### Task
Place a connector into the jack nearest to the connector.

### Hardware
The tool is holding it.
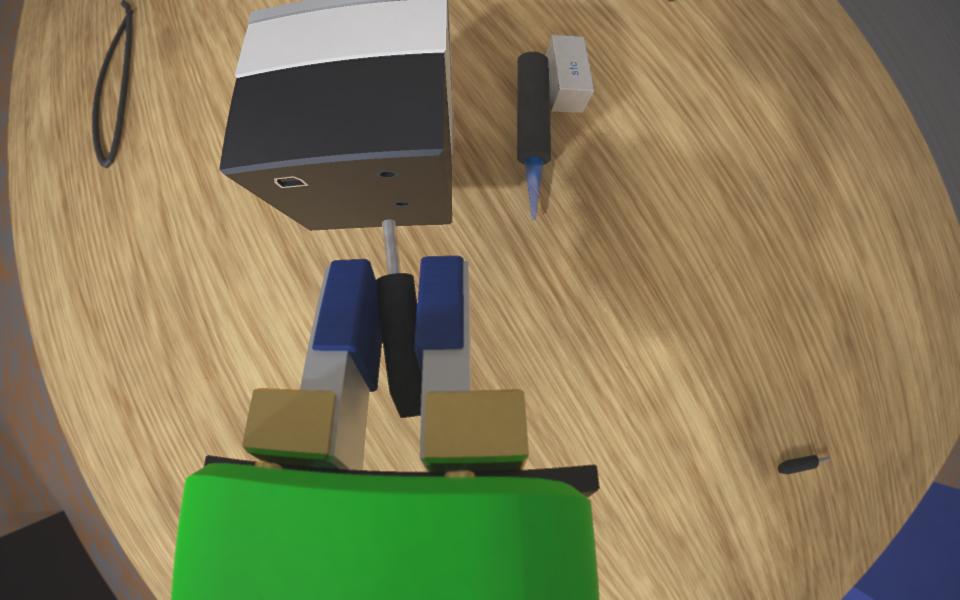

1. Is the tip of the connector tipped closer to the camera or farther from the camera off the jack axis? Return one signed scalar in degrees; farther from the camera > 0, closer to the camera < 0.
10
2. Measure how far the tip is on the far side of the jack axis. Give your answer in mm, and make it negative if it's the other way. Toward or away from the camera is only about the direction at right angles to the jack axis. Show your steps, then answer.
Tip at [388, 220], jack at [387, 174]
Gap along the axis ≈ 15.6 mm
Pushed straight in, it lands at [389, 170]
Its miss has a component of 3.6 px closer to the camera
Scale that way ≈ 1.17 px/mm
Offset = 3.6 / 1.17 = 3.1 mm
Final answer: -3.1
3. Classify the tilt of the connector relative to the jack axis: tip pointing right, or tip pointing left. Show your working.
Tip at [388, 220]
50 mm back along its center line: [410, 394]
If it were straight, that would be at [390, 393]
The difference has a component of 18.4 px right
At about 3.6 px/mm, that's 18.4 / 3.6 = 5.1 mm
Its rear end leans asin(5.1 / 50) = 6° that way, so its tip points left
Final answer: Left
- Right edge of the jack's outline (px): [395, 174]
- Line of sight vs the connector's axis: 66°
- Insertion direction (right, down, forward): [-0.03, -1.00, 0.07]
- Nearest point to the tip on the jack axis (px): [386, 223]
